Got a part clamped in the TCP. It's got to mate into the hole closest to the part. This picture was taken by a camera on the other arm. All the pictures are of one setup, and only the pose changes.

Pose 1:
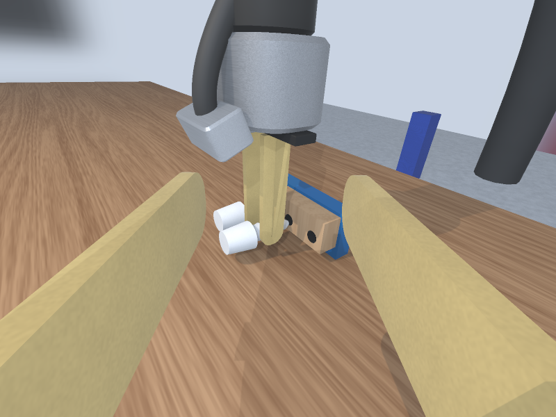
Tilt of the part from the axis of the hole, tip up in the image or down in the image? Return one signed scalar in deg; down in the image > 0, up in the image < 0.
+2
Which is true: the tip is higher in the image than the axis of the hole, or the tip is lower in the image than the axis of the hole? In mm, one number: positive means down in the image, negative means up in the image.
+2.1

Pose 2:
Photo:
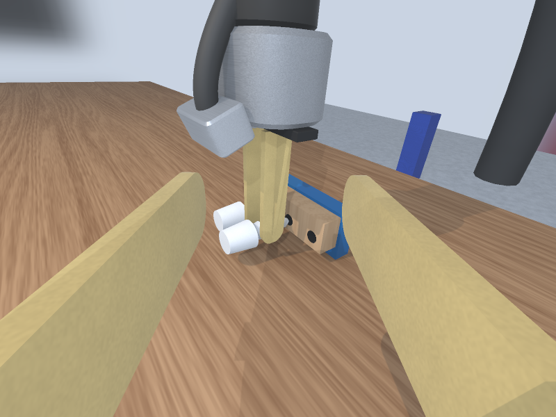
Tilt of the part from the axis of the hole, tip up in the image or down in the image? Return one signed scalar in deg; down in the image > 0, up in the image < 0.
0
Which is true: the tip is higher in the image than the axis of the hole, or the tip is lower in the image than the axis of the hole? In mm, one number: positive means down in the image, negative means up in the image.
0.0

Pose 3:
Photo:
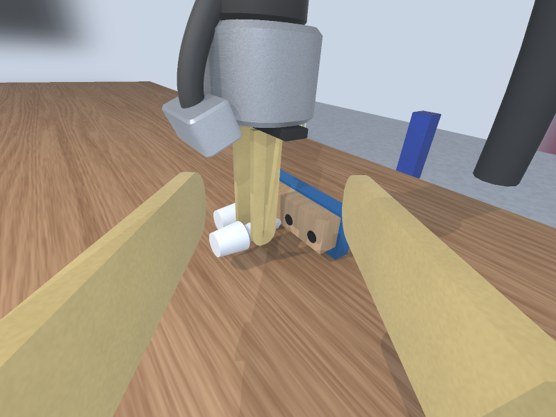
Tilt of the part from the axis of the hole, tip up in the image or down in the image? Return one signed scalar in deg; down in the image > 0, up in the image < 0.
-1
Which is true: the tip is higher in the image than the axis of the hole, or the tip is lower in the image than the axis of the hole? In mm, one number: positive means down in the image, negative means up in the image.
-1.3

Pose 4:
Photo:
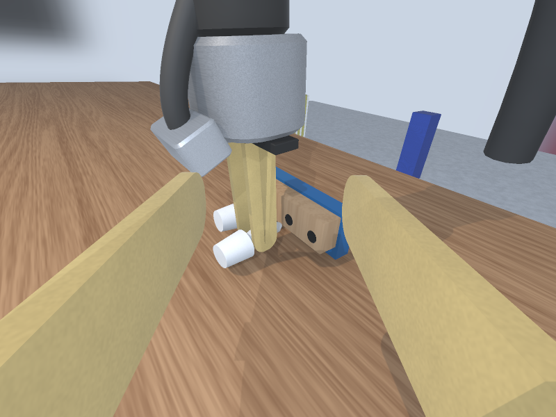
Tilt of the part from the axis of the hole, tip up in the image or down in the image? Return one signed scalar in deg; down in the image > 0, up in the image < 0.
-7
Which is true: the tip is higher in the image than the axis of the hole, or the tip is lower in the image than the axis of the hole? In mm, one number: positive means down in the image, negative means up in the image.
+1.5

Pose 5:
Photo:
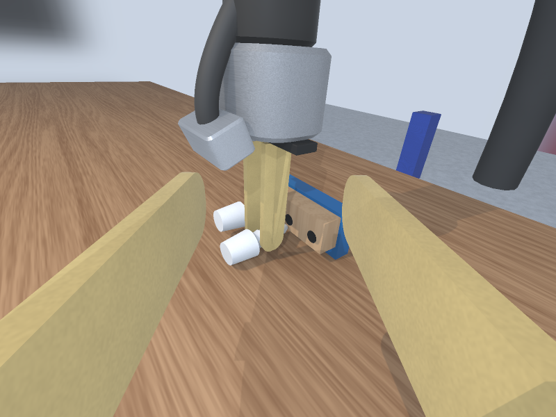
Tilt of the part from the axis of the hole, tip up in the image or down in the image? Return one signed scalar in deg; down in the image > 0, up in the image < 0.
-4
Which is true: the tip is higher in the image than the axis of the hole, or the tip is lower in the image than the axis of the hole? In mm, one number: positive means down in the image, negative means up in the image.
+5.0

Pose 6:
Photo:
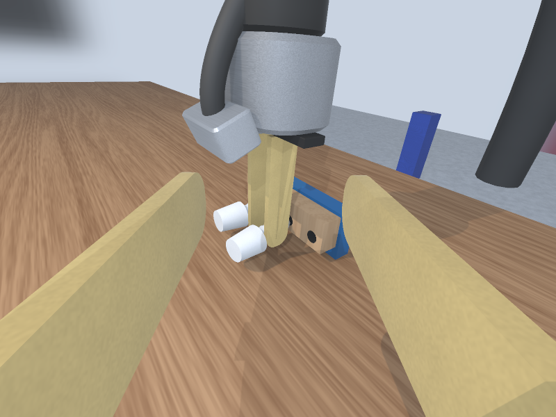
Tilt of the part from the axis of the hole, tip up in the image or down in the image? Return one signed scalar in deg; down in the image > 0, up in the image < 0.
-6
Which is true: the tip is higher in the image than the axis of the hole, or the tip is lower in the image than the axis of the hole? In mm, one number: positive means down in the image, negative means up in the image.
+1.8

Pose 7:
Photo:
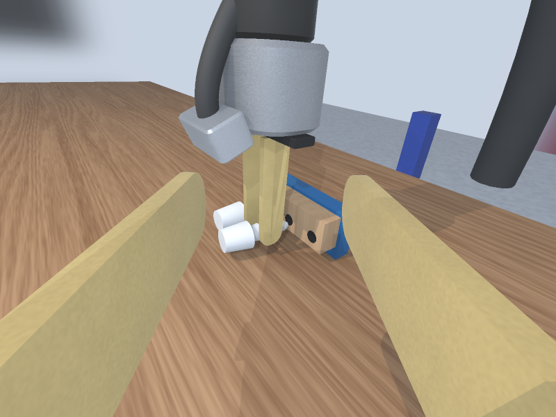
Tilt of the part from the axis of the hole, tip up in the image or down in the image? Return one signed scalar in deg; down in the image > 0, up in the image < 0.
+5
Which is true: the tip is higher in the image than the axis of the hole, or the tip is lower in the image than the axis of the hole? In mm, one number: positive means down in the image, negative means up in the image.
+3.3

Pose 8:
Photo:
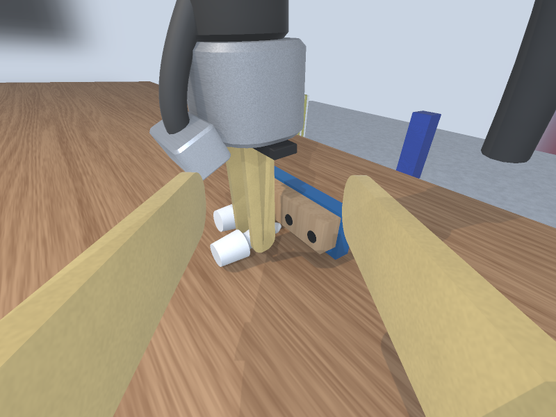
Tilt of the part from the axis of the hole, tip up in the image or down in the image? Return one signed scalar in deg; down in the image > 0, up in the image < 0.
-5
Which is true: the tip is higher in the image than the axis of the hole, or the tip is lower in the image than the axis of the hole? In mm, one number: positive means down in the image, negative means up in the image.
+2.0
